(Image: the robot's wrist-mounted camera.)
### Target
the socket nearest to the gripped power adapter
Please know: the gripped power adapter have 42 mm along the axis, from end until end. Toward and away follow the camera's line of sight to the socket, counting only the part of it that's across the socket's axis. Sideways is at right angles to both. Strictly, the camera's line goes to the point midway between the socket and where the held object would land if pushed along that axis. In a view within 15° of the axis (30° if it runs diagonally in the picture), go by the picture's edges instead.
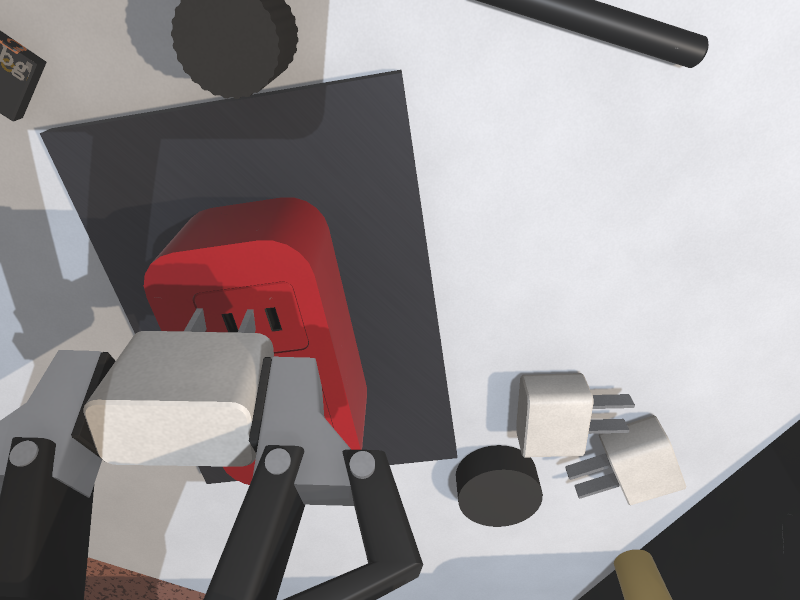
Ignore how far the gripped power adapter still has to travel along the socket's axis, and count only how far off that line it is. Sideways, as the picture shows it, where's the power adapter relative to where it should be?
Too far left
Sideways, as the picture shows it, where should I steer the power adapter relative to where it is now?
Further right
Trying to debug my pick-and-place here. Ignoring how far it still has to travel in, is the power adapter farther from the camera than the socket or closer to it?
Closer
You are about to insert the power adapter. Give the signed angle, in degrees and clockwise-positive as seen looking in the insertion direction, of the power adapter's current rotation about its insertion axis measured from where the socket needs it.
+11°
